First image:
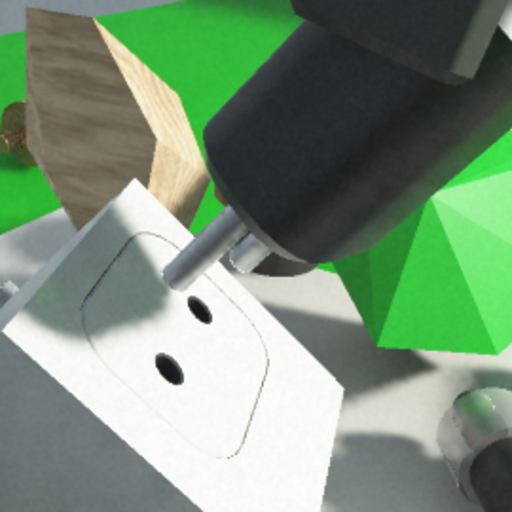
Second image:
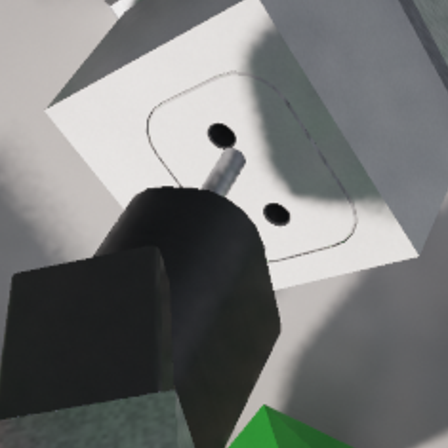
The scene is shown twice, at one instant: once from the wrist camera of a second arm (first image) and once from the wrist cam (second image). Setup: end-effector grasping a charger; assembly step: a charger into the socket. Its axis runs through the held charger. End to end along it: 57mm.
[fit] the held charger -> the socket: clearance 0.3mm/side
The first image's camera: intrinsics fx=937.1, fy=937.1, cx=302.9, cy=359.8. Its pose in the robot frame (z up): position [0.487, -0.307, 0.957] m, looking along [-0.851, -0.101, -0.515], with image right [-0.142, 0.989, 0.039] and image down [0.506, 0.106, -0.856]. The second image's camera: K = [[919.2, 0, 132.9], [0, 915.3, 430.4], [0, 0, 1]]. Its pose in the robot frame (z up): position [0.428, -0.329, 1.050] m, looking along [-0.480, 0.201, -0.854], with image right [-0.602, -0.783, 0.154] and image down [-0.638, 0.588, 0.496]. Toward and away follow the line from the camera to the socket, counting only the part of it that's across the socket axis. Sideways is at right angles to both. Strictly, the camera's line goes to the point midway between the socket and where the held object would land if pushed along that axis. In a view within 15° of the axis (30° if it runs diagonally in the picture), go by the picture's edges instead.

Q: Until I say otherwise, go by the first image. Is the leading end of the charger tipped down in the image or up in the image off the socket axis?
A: Down
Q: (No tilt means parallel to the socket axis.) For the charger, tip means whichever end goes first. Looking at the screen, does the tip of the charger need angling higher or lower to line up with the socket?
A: Higher
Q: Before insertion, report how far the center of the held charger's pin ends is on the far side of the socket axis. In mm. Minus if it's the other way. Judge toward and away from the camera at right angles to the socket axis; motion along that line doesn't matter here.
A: -2.6
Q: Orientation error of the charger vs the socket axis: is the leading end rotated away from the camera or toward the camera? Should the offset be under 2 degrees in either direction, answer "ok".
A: ok
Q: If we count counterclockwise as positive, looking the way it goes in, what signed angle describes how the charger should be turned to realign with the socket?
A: 23°
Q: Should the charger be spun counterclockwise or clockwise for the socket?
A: Counterclockwise
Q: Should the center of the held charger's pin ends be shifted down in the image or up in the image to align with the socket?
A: Down
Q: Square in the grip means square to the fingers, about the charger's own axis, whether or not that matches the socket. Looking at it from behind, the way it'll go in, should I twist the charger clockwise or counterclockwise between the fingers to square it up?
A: clockwise
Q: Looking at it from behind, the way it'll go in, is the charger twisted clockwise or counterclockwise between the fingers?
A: counterclockwise
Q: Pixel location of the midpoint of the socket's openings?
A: (185, 337)
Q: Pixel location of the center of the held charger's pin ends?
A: (207, 272)
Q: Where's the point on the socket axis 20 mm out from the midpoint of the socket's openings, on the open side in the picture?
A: (276, 263)
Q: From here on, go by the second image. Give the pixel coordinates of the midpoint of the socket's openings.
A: (249, 176)
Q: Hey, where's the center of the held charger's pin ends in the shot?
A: (245, 203)
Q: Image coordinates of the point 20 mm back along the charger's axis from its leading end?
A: (202, 279)
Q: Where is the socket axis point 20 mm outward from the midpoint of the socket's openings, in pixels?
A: (206, 248)
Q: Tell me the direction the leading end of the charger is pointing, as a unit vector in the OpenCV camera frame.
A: [0.42, -0.75, 0.51]
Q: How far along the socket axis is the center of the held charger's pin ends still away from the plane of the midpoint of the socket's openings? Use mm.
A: 11.7 mm
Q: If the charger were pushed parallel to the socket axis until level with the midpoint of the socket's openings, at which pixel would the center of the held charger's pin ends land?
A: (270, 161)
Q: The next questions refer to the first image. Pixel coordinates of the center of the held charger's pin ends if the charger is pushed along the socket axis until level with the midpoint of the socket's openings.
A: (155, 315)
